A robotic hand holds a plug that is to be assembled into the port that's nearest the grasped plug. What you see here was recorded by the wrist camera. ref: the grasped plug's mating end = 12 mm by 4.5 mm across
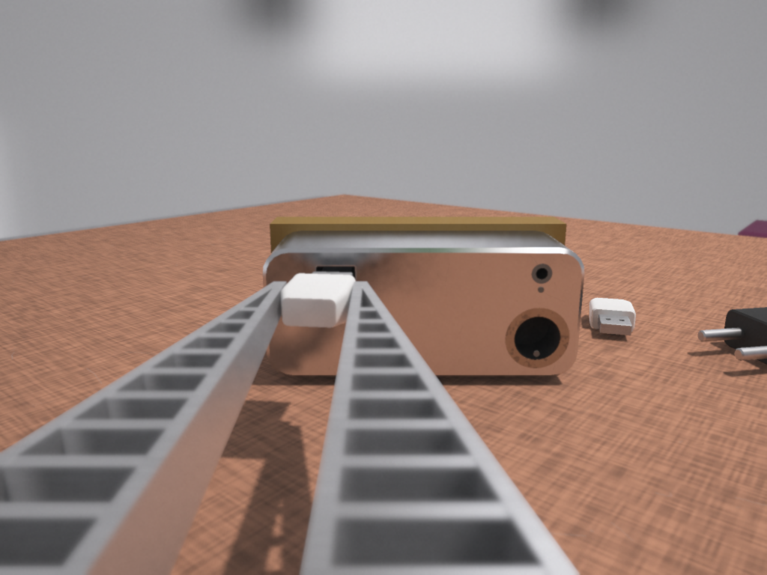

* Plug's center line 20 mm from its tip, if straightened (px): [327, 297]
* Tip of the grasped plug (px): [332, 279]
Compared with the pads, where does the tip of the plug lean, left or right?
Right
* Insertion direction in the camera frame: [0.00, -0.26, 0.97]
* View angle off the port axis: 15°
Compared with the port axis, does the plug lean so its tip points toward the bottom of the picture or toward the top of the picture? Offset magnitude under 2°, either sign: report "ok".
ok
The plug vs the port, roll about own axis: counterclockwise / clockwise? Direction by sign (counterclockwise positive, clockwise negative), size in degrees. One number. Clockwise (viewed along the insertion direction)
0
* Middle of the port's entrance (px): [335, 273]
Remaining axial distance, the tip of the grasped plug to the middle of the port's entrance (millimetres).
Can't tell exactly when looking along the axis: probably 0 to 21 mm. A side view would help.
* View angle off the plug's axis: 19°
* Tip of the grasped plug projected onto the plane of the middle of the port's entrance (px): [335, 269]
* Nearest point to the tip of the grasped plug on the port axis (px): [333, 283]
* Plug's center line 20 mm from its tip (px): [319, 298]
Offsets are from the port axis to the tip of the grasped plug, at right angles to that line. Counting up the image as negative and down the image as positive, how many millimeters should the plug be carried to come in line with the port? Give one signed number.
+1 mm
